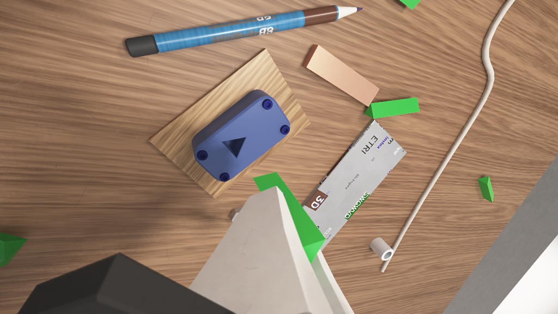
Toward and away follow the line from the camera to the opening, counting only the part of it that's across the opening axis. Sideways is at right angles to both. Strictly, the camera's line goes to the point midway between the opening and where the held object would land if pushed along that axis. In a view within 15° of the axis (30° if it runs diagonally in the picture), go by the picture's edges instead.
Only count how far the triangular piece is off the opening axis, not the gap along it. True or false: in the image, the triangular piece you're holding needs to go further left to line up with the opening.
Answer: True
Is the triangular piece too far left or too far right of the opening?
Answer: right
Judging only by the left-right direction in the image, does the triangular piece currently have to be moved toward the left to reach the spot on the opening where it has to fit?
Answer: Yes
